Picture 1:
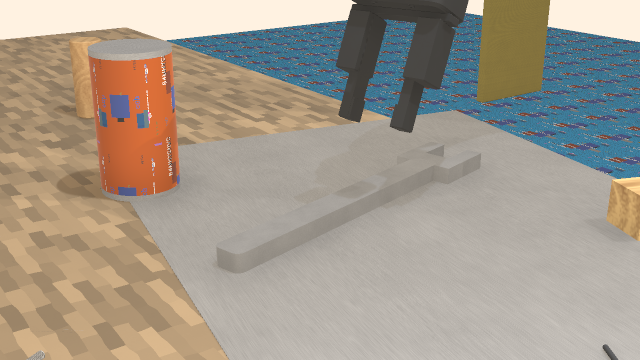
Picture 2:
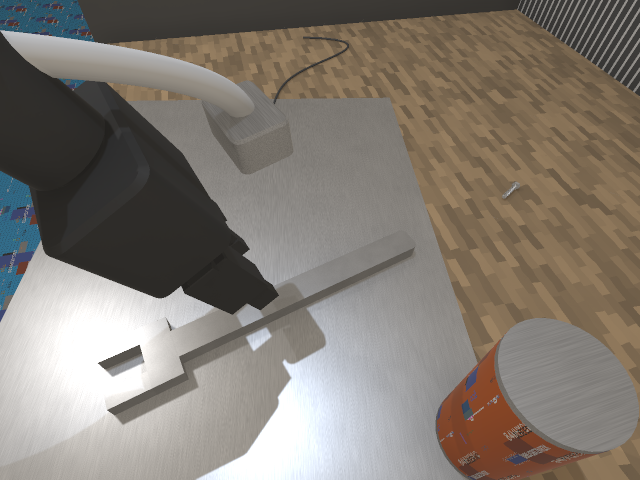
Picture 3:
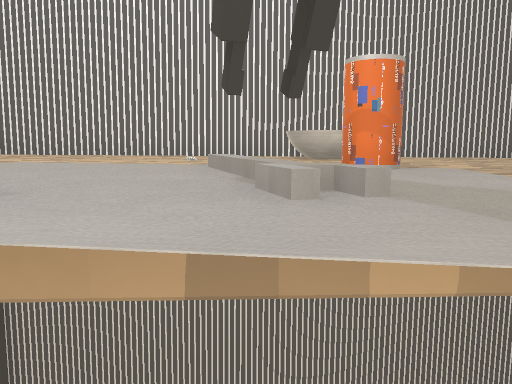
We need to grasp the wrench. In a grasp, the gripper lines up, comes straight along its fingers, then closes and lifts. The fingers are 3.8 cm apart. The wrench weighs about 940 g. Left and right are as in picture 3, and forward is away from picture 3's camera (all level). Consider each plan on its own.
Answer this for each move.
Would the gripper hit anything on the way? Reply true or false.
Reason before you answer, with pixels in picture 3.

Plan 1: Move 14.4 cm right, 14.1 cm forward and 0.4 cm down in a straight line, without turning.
Path of the gripper's tip: [261, 93] to [386, 114]
Height above the table: 6.5 cm to 6.1 cm
After 14.3 cm, a finger hits the can at [379, 107].
Answer: true

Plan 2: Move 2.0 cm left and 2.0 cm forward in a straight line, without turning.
Path of the gripper's tip: [261, 93] to [237, 95]
Height above the table: 6.5 cm to 6.6 cm
Nothing is in the way.
Answer: false
